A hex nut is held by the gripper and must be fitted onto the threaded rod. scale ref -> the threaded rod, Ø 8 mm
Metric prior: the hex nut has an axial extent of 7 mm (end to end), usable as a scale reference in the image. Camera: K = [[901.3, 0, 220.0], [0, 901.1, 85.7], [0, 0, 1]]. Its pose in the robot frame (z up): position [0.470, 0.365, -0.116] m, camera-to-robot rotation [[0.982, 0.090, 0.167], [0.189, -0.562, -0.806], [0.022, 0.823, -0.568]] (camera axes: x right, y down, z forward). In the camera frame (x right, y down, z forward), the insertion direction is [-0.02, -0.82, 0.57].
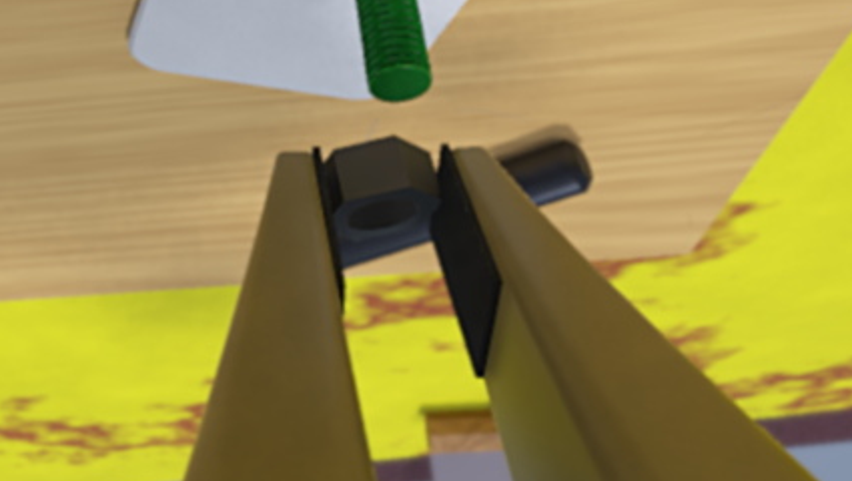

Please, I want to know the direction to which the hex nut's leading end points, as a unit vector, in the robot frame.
[-0.12, 0.02, -0.99]
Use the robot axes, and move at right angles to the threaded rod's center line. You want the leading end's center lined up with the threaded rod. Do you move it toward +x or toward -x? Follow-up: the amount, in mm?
+x, 2 mm
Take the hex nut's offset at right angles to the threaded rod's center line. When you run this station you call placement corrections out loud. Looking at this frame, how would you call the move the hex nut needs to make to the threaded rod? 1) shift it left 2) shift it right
2
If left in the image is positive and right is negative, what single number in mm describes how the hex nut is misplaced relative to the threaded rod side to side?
+5 mm
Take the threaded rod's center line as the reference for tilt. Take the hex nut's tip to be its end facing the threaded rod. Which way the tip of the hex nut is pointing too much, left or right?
It points too much to the left.
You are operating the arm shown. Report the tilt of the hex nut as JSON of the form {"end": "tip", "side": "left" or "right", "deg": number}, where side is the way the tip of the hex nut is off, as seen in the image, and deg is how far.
{"end": "tip", "side": "left", "deg": 6}
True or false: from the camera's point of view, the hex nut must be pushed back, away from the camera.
False
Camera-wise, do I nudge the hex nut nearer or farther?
nearer
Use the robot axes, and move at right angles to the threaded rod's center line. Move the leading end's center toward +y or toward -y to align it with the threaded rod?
+y
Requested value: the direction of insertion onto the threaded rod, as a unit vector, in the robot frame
[0.00, 0.00, -1.00]
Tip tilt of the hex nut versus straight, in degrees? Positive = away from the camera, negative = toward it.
-4°
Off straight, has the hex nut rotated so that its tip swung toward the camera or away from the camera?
Toward the camera
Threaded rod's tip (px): (400, 86)
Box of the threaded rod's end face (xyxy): [367, 67, 432, 103]
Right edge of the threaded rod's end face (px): (432, 81)
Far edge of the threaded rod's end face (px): (402, 103)
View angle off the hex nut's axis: 65°
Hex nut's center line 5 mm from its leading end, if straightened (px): (373, 200)
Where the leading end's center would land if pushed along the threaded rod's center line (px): (362, 115)
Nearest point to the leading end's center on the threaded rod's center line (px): (408, 135)
